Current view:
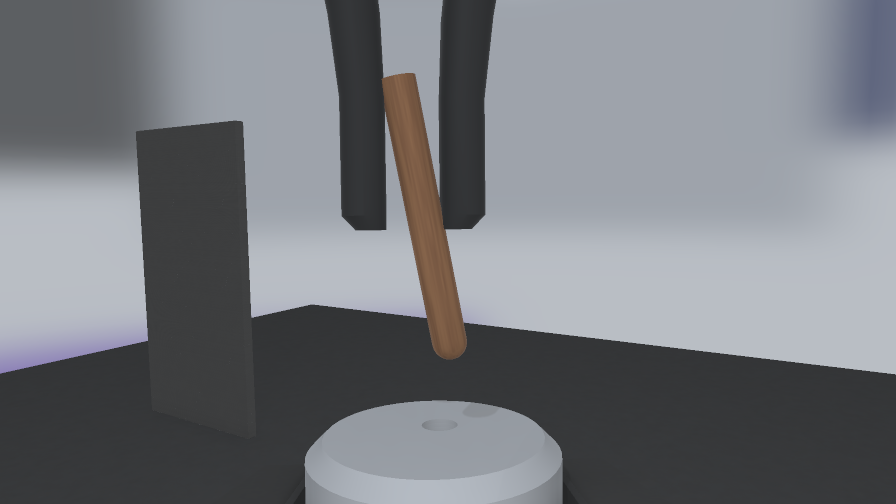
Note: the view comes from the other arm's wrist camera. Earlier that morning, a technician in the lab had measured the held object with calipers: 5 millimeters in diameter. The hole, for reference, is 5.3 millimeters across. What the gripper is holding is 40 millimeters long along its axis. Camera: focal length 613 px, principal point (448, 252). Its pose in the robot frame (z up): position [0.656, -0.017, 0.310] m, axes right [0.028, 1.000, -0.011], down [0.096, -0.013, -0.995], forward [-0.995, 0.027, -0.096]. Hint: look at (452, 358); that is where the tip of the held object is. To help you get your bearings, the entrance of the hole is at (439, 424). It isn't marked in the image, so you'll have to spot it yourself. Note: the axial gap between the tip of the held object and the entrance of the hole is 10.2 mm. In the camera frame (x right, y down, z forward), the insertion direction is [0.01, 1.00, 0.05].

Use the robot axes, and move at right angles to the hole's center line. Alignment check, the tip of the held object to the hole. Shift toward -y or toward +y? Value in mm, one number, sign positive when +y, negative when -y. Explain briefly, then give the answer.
Move to the right ≈ -2.0 mm, along [0.02, 1.00, 0.00]
Move away from the viewer ≈ 1.2 mm, along [-1.00, 0.02, -0.04]
y: -2.0 × 1.0 + 1.2 × 0.02 = -2.0 mm
Answer: -2.0
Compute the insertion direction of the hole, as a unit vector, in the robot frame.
[0.04, 0.00, -1.00]
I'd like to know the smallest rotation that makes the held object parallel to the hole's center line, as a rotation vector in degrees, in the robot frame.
[-10, -3, 0]
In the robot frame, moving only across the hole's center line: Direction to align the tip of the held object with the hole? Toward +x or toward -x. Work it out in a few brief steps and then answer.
Move to the right ≈ -2.0 mm, along [0.02, 1.00, 0.00]
Move away from the viewer ≈ 1.2 mm, along [-1.00, 0.02, -0.04]
x: -2.0 × 0.02 + 1.2 × -1.0 = -1.2 mm
Answer: -x
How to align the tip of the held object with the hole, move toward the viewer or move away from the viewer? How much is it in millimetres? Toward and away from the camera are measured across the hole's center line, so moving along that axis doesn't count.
Away, 1.2 mm
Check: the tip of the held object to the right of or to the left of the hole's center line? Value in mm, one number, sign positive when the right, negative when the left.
2.0
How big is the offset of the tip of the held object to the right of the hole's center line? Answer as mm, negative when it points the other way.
2.0
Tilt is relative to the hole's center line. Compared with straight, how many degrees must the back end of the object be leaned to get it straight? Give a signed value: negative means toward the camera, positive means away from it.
+4°
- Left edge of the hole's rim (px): (421, 425)
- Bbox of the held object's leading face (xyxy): [445, 355, 460, 361]
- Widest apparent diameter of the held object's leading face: 16 px
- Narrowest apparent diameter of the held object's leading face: 5 px
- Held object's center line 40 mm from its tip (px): (397, 78)
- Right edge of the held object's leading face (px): (460, 356)
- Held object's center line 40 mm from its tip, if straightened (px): (449, 77)
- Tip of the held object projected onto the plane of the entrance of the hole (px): (453, 427)
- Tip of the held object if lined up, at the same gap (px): (438, 356)
